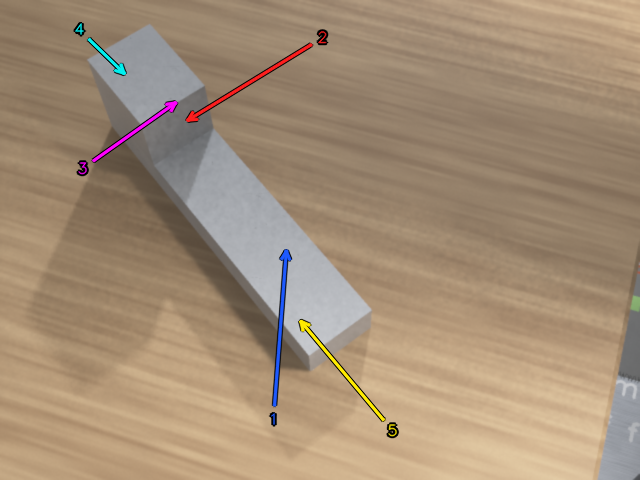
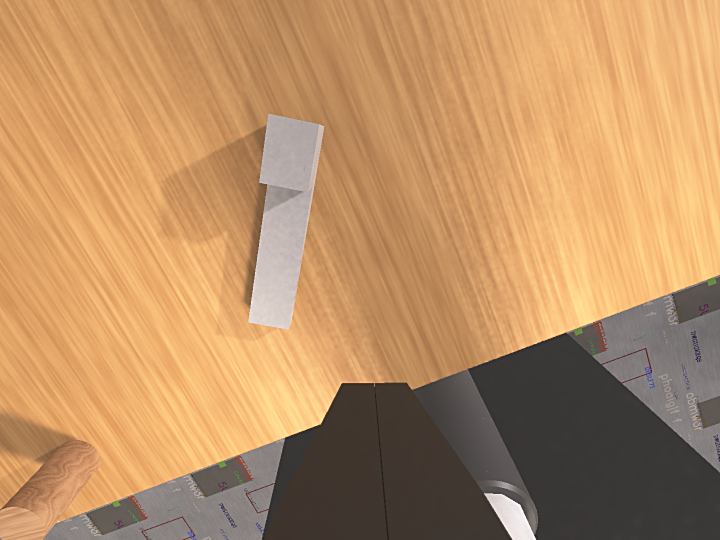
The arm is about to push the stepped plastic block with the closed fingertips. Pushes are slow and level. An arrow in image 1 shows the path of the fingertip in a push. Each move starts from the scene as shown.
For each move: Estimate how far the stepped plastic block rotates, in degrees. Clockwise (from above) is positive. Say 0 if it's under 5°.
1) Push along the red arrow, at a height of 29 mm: -14
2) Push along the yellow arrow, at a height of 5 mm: 0
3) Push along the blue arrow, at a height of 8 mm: -22
